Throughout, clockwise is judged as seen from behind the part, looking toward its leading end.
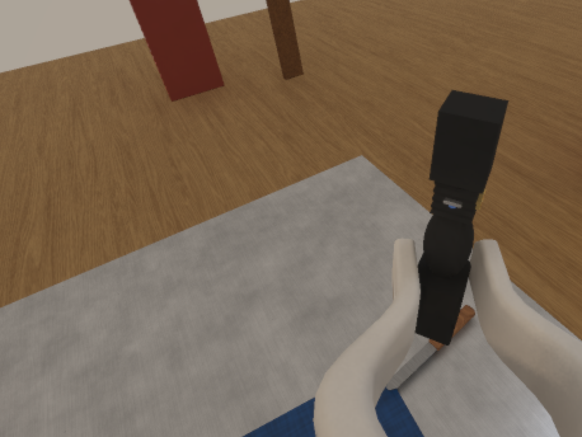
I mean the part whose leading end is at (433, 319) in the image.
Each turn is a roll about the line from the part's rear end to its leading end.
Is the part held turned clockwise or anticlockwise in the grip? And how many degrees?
Clockwise, 23.6°
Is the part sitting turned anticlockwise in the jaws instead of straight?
No
